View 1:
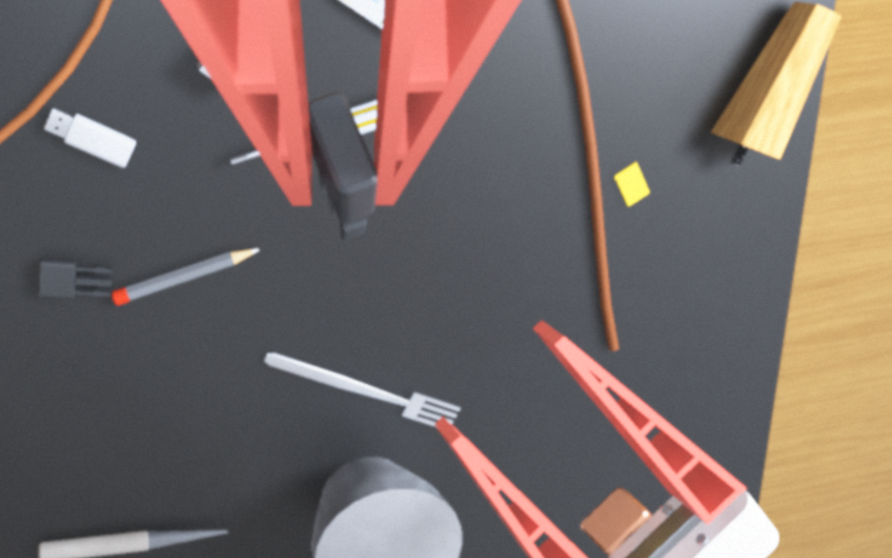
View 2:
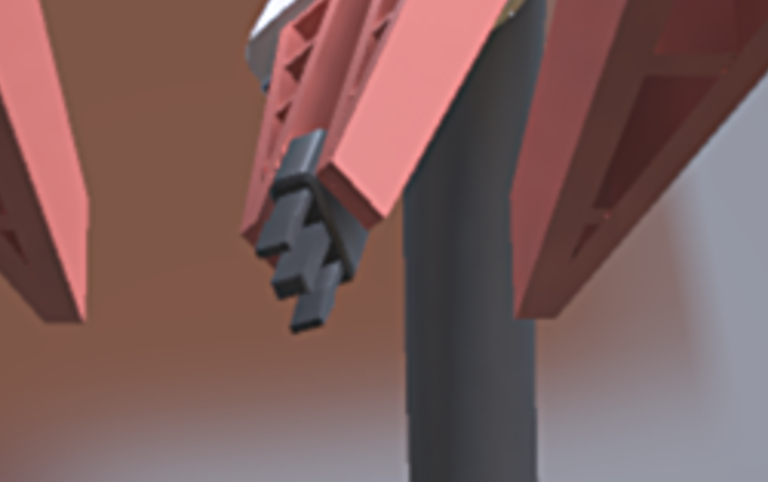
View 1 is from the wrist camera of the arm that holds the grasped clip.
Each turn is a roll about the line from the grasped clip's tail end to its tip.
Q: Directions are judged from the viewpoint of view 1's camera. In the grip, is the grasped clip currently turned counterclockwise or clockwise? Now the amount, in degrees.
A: Counterclockwise, 21 deg
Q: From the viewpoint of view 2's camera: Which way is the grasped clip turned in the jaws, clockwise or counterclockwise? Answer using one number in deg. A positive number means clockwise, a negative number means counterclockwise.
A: +21
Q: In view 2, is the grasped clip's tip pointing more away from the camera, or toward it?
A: Toward
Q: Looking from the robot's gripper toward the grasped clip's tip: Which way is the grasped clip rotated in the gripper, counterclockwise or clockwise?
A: Counterclockwise
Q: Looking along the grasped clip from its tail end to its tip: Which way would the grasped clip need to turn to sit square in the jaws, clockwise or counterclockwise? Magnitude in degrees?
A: Clockwise, 21 deg
